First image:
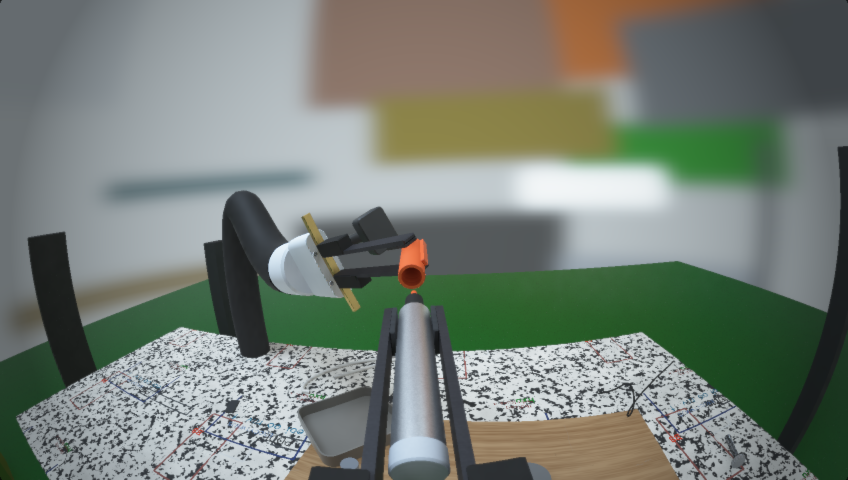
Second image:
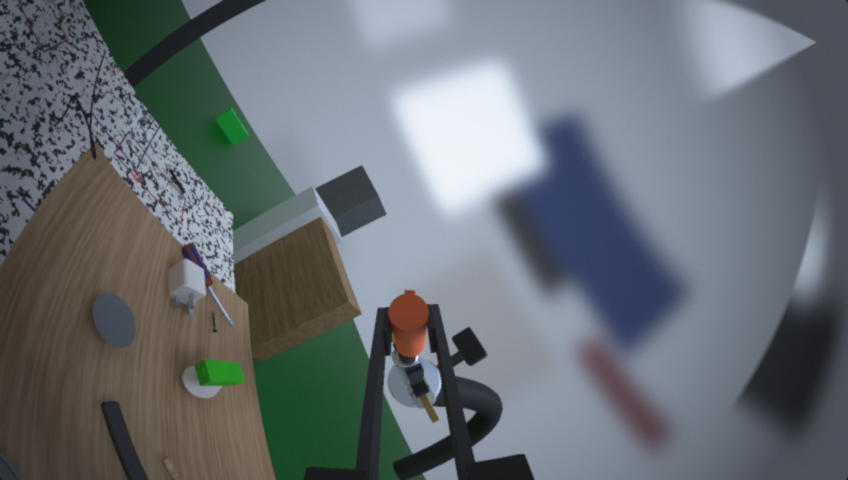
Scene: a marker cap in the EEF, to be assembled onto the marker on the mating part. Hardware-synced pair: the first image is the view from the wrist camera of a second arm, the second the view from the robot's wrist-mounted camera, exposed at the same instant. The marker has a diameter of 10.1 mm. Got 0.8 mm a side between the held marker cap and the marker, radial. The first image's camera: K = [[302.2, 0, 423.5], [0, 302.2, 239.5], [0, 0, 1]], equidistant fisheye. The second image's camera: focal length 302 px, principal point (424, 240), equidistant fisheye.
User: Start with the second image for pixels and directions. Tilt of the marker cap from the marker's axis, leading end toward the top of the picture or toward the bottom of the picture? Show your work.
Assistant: Leading end at (410, 343)
50 mm back along its center line: (408, 312)
If it were straight, that would be at (405, 316)
The difference has a component of 3.8 px toward the top of the picture
At about 2.4 px/mm, that's 3.8 / 2.4 = 1.6 mm
Its rear end leans asin(1.6 / 50) = 2° that way, so its leading end points toward the bottom of the picture
So: down
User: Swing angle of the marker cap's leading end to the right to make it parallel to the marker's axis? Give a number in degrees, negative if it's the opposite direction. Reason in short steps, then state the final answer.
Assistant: Leading end at (410, 343)
50 mm back along its center line: (408, 312)
If it were straight, that would be at (405, 316)
The difference has a component of 2.8 px to the right
At about 2.54 px/mm, that's 2.8 / 2.54 = 1.1 mm
Its rear end leans asin(1.1 / 50) = 1° that way, so its leading end points to the left
So: 1
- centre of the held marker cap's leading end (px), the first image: (411, 276)
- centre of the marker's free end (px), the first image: (414, 292)
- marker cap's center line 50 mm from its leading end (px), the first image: (412, 248)
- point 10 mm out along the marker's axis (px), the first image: (413, 285)
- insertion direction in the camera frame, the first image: [0.04, 0.26, -0.96]
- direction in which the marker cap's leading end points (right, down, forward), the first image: [0.02, 0.30, -0.95]
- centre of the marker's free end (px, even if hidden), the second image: (404, 349)
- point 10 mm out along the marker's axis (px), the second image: (403, 345)
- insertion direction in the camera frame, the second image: [-0.01, 0.53, 0.85]
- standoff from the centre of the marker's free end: 13.3 mm
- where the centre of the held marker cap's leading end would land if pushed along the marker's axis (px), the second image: (410, 348)
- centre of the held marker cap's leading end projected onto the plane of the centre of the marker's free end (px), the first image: (411, 286)
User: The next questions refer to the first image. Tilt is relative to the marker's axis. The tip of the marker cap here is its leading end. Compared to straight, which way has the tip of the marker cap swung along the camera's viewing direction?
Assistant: Away from the camera
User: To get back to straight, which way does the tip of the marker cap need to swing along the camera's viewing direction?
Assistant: Toward the camera
